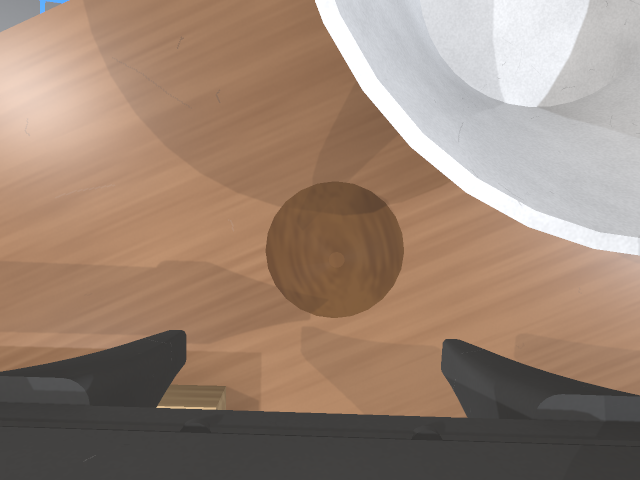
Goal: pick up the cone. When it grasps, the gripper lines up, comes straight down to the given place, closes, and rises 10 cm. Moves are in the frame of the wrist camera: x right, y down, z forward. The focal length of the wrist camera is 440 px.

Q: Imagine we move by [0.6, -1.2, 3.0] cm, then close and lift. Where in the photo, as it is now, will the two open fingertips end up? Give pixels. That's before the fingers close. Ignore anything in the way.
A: [231, 292] and [436, 298]

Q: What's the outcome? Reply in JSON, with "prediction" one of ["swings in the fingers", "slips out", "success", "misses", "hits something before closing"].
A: {"prediction": "slips out"}

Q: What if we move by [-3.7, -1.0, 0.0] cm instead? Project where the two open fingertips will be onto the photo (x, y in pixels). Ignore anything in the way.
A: [54, 311] and [310, 319]
